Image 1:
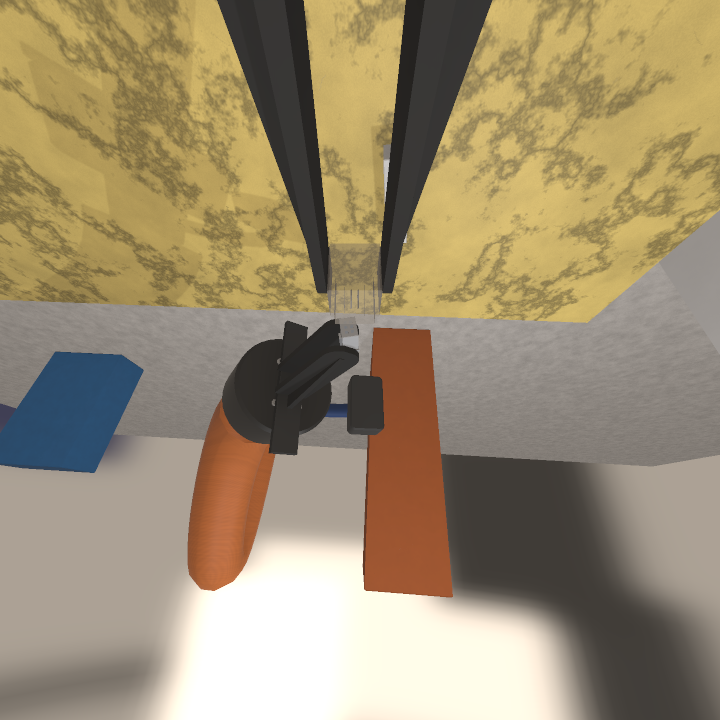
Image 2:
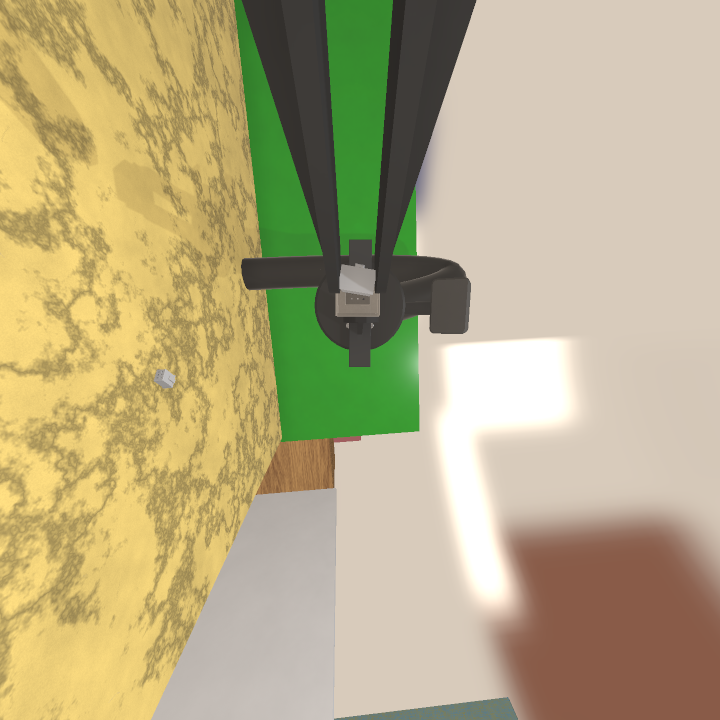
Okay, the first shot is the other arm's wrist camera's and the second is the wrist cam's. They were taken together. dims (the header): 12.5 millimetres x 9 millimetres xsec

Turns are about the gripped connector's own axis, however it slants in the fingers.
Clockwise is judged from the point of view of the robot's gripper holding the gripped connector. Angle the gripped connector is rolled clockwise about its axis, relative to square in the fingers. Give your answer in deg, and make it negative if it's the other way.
+9
